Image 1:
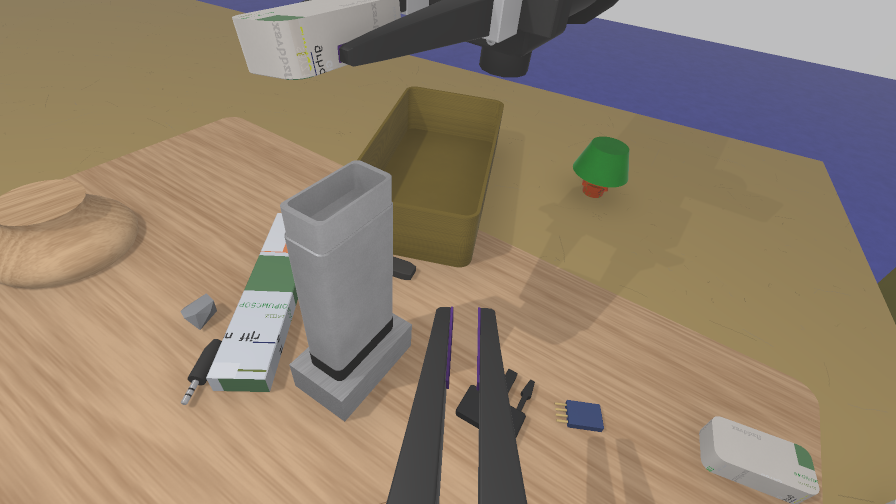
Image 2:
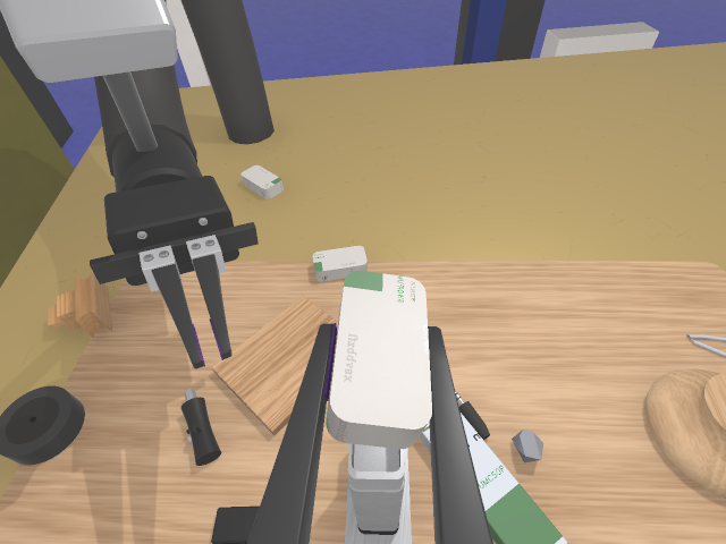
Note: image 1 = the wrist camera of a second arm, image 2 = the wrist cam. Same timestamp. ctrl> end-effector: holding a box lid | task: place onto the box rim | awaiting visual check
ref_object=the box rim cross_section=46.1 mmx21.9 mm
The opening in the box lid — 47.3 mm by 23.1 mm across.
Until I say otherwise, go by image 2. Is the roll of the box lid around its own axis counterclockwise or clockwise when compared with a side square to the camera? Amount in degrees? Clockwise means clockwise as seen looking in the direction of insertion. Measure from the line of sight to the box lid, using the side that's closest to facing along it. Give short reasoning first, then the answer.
Across its bottom, its midline runs from (333, 359) to (416, 369)
Square to the camera, that would run from (335, 350) to (415, 378)
So it's rolled about 14° counterclockwise
Final answer: counterclockwise, 14°
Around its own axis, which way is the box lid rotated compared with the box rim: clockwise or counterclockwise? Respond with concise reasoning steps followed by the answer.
Across its bottom, its midline runs from (333, 359) to (416, 369)
Matched to the box rim, that would run from (333, 360) to (416, 368)
So it's rolled about 2° clockwise
Final answer: clockwise
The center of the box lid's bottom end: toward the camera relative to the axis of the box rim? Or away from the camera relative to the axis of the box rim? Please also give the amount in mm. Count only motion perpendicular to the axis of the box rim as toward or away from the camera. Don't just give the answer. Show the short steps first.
Image 2: bottom at (375, 364), box rim at (376, 419)
Image 1: bottom at (331, 56), box rim at (339, 189)
Let g be the gap along the axis, d the offset away from image 2's camera, and s the offset to the right in image 2
s ≈ 0.2 mm
In image 2 it looks 16.7 mm out along the axis: 0.37 g + 0.93 d = 16.7
In image 1 it looks 44.3 mm out along the axis: 0.82 g - 0.41 d + 0.4 s = 44.3
Solving: g = 52.5 mm, d = -2.9 mm
Final answer: toward, 2.9 mm
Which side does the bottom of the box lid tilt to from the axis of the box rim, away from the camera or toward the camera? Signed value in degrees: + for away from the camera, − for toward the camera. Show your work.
Bottom at (375, 364)
10 mm back along its center line: (380, 348)
If it were straight, that would be at (374, 347)
The difference has a component of 0.2 px toward the camera
At about 2.88 px/mm, that's 0.2 / 2.88 = 0.1 mm
Its top leans asin(0.1 / 10) = 1° that way, so its bottom points away from the camera
Final answer: 1
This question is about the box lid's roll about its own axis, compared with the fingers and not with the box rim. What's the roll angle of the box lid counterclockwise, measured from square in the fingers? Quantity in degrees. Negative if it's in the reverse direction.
0
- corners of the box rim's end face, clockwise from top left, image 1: (276, 205), (356, 158), (394, 175), (317, 228)
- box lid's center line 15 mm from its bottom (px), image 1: (321, 5)
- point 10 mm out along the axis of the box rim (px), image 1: (337, 169)
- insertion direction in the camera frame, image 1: [-0.09, 0.73, 0.68]
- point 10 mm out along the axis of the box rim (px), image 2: (376, 410)
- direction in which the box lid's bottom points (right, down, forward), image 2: [-0.14, 0.66, 0.74]
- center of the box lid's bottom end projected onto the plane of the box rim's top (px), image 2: (377, 426)
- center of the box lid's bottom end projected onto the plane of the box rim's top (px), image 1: (343, 186)
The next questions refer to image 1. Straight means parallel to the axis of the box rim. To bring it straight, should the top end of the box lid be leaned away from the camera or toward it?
Lean it 7 degrees toward the camera.
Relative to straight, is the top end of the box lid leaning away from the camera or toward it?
It leans 7 degrees away from the camera.
